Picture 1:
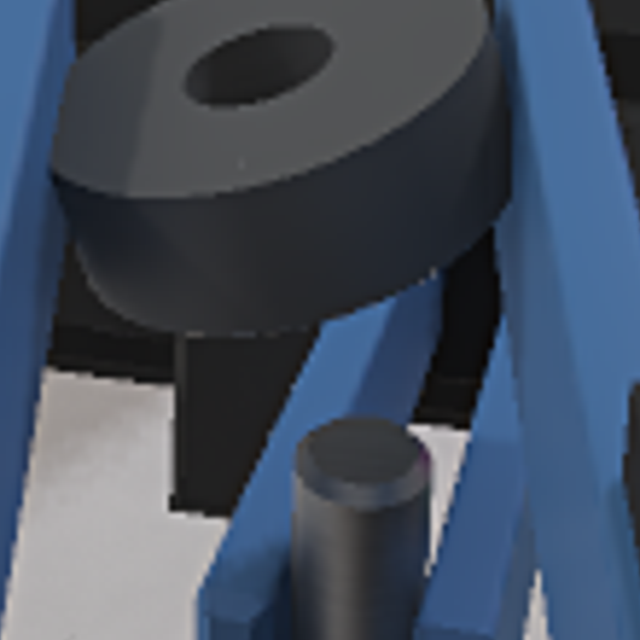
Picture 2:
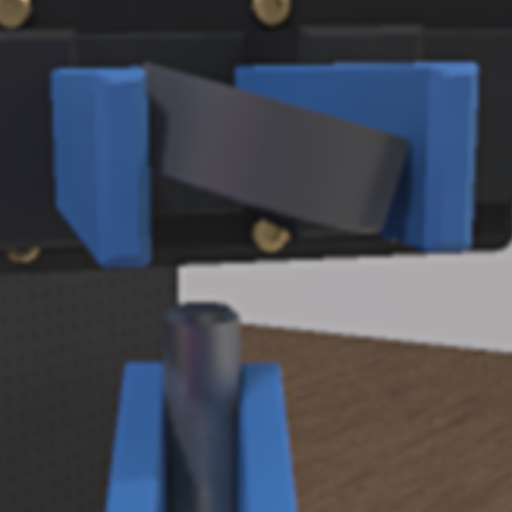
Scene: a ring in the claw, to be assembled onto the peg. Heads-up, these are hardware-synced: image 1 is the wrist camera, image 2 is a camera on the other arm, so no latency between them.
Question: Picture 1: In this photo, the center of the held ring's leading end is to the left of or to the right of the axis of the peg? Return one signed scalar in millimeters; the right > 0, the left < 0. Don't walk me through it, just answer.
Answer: -3.2
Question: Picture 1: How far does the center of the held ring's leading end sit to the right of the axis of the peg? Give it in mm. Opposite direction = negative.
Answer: -3.2
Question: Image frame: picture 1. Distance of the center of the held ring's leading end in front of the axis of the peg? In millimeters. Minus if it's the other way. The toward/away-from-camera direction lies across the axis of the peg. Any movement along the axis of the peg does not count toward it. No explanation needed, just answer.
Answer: -5.3
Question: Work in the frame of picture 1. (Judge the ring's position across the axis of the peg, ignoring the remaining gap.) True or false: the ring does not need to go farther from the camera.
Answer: True
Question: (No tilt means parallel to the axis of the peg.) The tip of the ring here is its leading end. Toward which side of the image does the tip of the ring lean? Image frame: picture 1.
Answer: Right
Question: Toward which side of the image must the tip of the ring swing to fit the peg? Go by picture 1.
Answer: Left
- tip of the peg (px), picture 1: (363, 449)
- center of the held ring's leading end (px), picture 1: (302, 200)
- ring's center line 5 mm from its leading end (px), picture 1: (274, 113)
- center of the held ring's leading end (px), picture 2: (250, 193)
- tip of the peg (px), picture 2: (201, 307)
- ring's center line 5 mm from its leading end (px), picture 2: (267, 133)
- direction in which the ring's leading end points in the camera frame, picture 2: [-0.27, 0.94, 0.23]
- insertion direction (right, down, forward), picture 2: [0.01, 0.96, 0.27]
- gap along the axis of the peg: 10.6 mm
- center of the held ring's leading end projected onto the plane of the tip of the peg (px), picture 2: (249, 319)
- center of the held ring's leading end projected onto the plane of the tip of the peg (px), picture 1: (299, 379)
